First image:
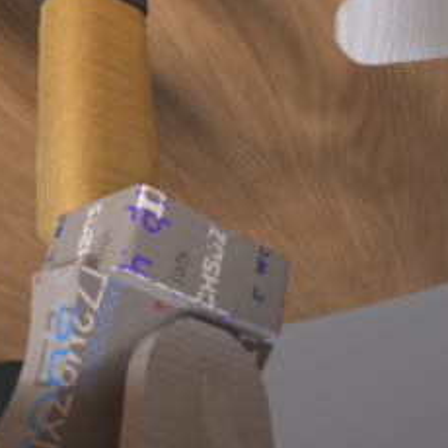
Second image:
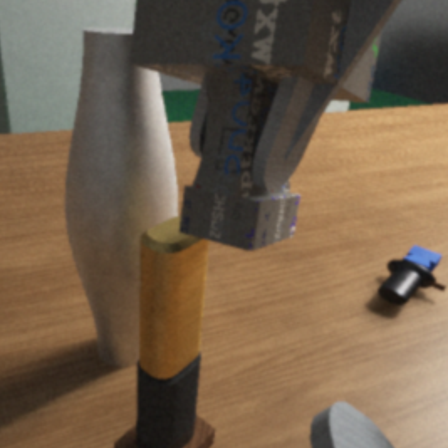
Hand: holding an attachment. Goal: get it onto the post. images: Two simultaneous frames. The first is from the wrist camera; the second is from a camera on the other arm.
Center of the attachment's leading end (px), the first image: [174, 240]
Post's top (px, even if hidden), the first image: [102, 248]
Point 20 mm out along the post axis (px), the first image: [108, 363]
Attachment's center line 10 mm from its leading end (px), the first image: [160, 302]
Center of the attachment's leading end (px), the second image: [238, 234]
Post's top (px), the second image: [176, 228]
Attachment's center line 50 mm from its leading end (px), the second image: [266, 38]
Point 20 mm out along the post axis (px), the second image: [179, 164]
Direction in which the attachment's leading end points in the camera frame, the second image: [-0.11, 0.98, 0.17]
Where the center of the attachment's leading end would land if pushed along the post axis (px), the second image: [236, 249]
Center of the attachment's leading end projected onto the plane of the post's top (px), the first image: [171, 210]
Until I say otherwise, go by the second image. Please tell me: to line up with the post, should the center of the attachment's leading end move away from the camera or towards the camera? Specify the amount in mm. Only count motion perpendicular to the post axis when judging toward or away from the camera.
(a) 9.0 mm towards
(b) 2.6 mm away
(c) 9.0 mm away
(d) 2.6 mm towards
c
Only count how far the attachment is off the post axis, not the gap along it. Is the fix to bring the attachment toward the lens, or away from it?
Away from the lens, 9.0 mm.
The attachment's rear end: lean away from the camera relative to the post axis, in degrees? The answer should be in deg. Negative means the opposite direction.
+17
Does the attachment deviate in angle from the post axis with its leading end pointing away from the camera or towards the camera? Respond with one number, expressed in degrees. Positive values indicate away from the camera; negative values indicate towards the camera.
-17
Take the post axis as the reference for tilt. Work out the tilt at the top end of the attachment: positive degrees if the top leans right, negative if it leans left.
+2°
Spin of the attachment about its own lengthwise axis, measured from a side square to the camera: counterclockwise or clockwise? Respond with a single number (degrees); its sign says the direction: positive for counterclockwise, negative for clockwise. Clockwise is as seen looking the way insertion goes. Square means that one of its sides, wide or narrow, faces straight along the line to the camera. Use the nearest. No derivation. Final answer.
-26
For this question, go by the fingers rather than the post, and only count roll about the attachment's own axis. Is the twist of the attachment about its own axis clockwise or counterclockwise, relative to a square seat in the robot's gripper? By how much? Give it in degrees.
Counterclockwise, 1°
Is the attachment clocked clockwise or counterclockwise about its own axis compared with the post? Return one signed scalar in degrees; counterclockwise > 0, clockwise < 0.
+5
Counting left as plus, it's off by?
-17.5 mm
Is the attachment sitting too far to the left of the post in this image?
No
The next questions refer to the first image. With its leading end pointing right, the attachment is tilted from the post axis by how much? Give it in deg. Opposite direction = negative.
+16
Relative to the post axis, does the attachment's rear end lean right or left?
Left
